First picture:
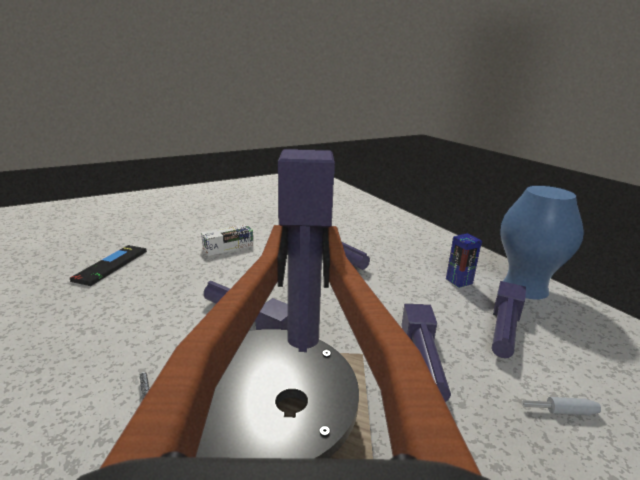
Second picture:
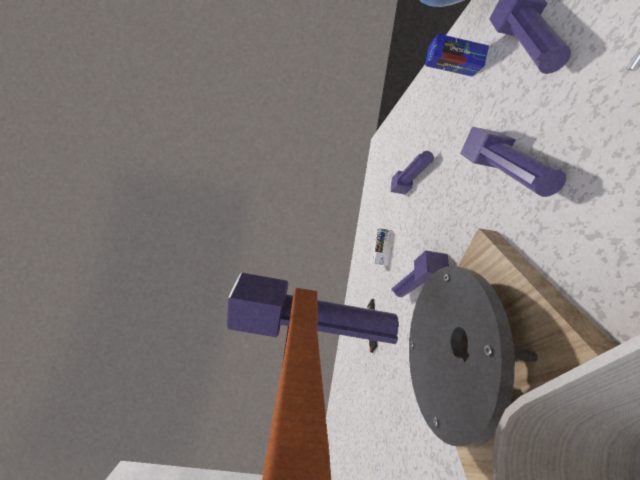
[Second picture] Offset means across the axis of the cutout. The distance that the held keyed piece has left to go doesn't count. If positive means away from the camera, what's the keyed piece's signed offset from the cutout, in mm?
-5.2 mm
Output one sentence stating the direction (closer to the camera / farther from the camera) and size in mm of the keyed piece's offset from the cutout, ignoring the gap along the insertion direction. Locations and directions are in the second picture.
The keyed piece is 5.2 mm closer to the camera.
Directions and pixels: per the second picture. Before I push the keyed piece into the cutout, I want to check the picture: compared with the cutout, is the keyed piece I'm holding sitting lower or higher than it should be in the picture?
higher
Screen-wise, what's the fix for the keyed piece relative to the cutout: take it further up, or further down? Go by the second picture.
Take it further down on the screen.
